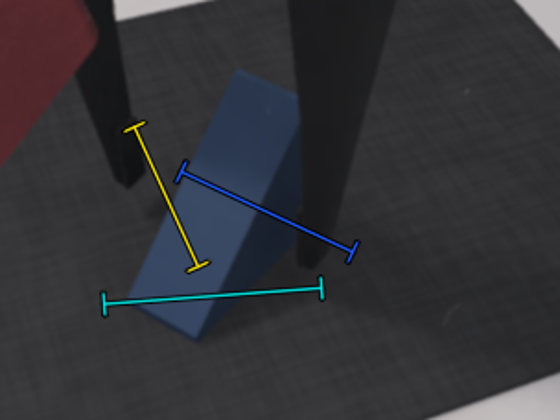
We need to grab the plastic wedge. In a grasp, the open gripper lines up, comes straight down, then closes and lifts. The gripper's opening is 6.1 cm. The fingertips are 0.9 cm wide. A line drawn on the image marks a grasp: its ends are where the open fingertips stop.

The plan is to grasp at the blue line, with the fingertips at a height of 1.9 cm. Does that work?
Yes.
